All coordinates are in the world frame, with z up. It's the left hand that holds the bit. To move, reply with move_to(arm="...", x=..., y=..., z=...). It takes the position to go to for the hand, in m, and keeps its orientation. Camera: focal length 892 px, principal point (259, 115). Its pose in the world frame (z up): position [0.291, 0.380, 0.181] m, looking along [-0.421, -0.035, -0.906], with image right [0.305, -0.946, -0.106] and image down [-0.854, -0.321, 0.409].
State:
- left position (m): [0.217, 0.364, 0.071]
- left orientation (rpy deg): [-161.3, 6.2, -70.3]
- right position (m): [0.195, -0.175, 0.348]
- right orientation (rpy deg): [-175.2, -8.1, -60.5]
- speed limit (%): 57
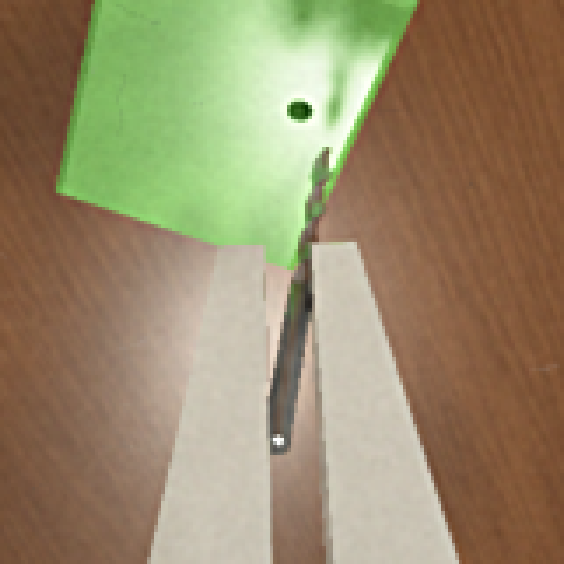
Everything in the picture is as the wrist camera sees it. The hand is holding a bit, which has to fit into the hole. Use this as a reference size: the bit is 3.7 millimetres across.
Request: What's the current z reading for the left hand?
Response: 0.071 m
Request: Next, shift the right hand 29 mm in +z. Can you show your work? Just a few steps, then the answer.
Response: Now at [0.195, -0.175, 0.348]
Move by [0.000, 0.000, 0.029]
x: 0.195 + 0.000 = 0.195
y: -0.175 + 0.000 = -0.175
z: 0.348 + 0.029 = 0.377
Answer: move_to(arm="right", x=0.195, y=-0.175, z=0.377)
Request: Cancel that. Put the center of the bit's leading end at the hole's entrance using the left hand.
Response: move_to(arm="left", x=0.221, y=0.371, z=0.067)
